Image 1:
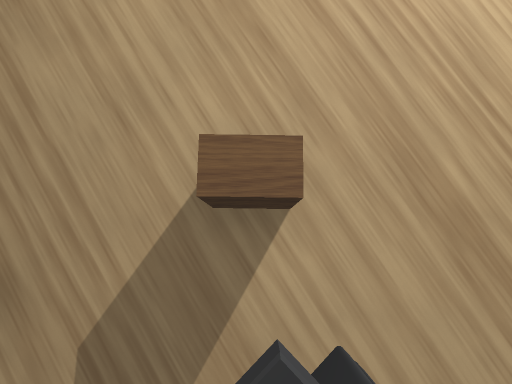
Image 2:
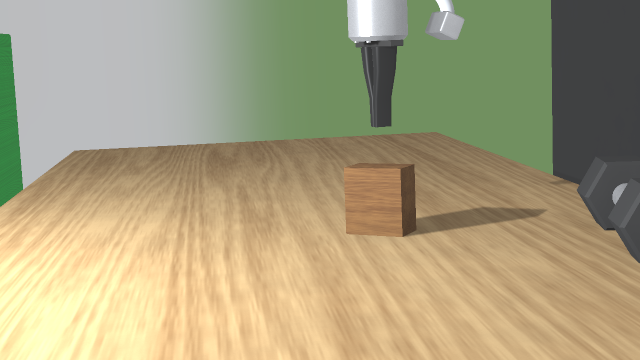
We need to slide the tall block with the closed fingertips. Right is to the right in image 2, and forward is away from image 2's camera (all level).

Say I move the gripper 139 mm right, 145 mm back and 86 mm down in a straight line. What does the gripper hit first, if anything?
Nothing
